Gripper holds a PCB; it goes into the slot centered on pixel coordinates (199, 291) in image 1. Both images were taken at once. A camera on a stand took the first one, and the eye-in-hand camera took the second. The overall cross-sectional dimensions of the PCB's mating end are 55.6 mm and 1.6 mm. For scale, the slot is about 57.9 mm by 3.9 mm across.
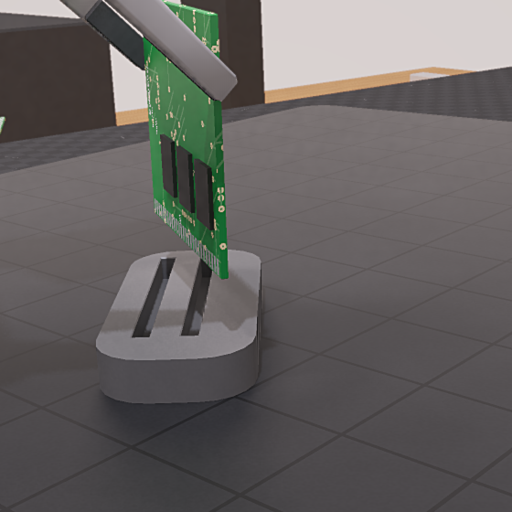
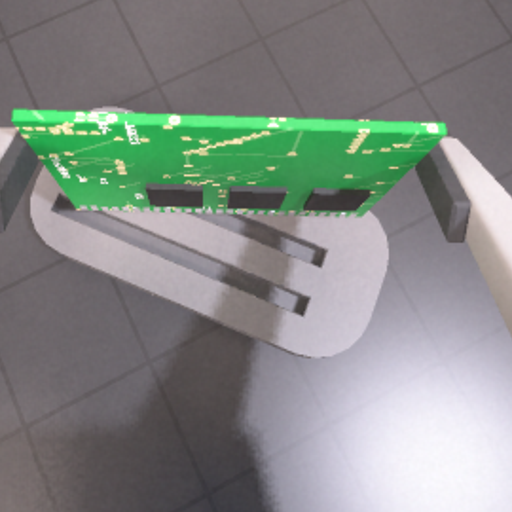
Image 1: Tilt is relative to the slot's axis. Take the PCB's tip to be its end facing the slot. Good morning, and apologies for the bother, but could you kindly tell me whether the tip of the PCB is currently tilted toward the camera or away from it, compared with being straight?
Away
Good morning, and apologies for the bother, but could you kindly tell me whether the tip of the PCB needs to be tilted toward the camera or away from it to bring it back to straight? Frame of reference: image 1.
Toward
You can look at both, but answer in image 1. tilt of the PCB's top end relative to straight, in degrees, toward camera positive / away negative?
+2°
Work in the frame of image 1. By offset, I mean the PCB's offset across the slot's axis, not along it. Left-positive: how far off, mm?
2 mm
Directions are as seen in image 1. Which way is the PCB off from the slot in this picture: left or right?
left
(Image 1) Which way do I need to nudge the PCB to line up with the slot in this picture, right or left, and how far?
Right, 2 mm
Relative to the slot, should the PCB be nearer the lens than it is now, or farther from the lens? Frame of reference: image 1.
Farther
